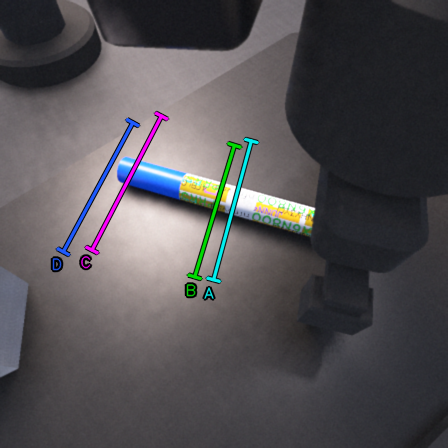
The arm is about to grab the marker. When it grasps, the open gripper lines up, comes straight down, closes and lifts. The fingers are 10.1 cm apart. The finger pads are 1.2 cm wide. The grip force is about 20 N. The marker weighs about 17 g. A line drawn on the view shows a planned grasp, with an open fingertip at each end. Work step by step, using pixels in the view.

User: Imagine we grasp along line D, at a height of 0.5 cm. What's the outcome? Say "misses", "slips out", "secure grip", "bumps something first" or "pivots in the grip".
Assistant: Open fingertips: (63, 251) and (132, 122)
Way in: clear.
Between the pads: nothing. They close 0.5 cm to the side of it.
Answer: misses
